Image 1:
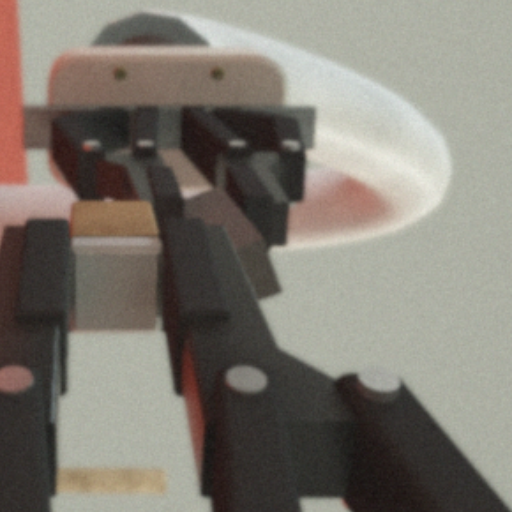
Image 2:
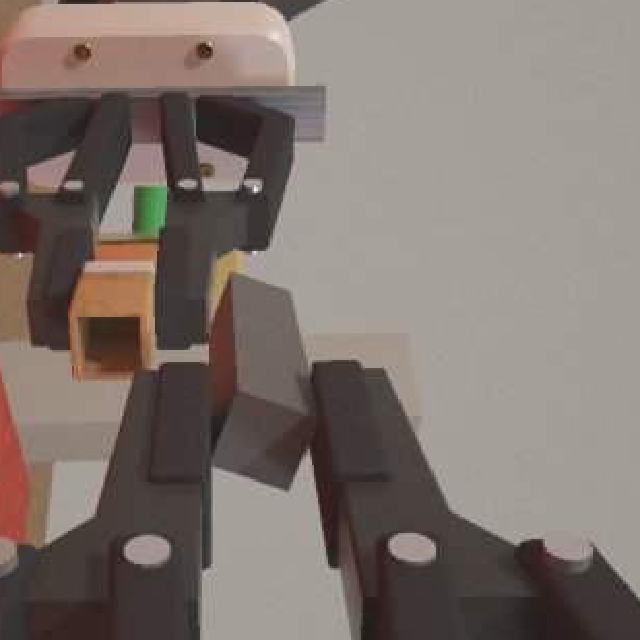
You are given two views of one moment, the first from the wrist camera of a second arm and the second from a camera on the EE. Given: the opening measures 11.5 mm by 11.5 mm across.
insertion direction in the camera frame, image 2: [0.00, -0.38, 0.93]
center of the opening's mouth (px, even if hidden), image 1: (110, 238)
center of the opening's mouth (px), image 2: (109, 345)
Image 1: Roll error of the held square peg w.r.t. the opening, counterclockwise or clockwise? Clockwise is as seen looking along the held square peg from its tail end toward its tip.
clockwise
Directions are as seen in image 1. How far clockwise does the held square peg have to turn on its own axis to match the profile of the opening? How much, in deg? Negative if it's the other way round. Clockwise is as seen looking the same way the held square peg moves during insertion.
-20.9
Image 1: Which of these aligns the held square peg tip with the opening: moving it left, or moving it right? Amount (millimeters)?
left, 22 mm
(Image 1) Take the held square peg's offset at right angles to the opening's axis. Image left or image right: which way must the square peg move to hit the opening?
Image left
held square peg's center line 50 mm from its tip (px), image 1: (207, 216)
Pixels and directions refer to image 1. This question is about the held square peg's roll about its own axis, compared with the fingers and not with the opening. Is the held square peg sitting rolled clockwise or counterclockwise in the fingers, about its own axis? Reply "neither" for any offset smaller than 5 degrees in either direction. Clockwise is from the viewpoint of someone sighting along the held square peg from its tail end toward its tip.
clockwise
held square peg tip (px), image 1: (245, 276)
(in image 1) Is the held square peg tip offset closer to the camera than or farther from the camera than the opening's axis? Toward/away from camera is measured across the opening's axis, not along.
farther
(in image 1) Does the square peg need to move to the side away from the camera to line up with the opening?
No
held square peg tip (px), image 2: (249, 309)
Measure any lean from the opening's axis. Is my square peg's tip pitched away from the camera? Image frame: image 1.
No.
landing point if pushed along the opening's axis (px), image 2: (248, 301)
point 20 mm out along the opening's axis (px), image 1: (107, 205)
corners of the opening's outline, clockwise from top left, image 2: (76, 317), (139, 316), (142, 372), (80, 373)
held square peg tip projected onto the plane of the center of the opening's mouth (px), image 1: (248, 283)
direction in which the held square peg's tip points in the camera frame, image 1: [0.00, 0.13, -0.99]
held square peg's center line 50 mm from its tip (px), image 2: (263, 434)
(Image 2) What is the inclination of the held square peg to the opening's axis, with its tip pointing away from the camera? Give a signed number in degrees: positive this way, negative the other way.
5.1
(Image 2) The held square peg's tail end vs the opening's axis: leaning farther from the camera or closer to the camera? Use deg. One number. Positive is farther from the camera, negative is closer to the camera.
-5.1
